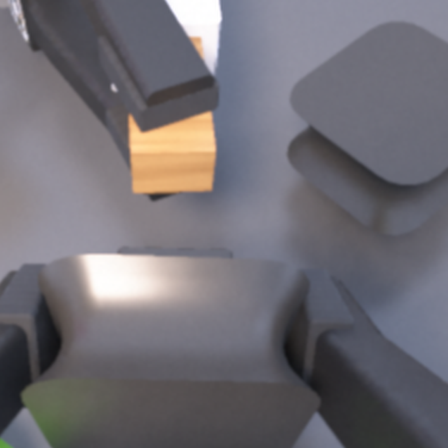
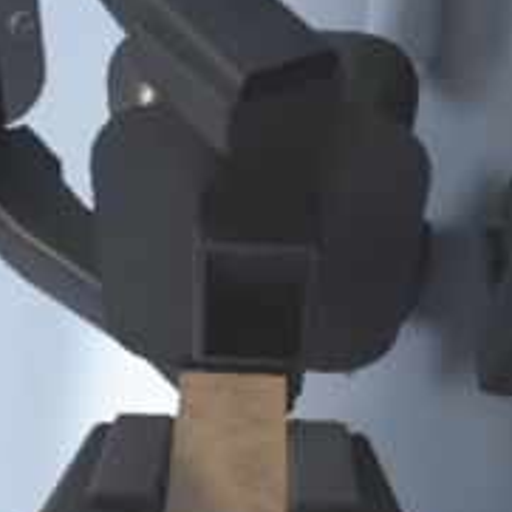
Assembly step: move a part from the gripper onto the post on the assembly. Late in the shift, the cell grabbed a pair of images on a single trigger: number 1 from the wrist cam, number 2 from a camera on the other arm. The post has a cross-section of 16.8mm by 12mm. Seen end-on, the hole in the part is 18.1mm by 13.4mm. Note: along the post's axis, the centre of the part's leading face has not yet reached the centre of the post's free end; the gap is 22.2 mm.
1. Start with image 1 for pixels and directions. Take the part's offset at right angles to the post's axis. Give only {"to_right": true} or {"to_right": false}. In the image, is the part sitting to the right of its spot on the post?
{"to_right": false}

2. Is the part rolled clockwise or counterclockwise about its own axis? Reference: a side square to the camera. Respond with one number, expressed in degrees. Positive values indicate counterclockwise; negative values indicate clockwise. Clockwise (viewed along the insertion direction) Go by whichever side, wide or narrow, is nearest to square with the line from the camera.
-0.1

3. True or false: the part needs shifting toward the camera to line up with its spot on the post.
True

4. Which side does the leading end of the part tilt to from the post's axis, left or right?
right

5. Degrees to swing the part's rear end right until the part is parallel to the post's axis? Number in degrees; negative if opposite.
4.8

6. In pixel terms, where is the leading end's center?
(174, 271)

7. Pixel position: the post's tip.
(173, 173)

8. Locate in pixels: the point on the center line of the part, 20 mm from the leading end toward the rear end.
(172, 366)

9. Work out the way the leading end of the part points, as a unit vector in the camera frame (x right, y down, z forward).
[0.01, -0.89, 0.45]

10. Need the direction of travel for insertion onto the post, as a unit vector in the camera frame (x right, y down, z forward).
[-0.07, -0.89, 0.45]

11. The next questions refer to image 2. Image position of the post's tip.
(231, 427)

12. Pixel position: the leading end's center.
(254, 309)

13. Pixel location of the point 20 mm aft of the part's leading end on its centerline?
(257, 217)

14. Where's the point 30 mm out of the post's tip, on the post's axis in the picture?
(239, 280)

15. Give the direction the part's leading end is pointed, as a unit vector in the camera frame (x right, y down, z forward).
[-0.02, 0.79, -0.61]

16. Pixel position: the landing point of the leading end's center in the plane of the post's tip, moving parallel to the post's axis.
(250, 422)

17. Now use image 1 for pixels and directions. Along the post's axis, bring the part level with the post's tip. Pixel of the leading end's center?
(167, 180)
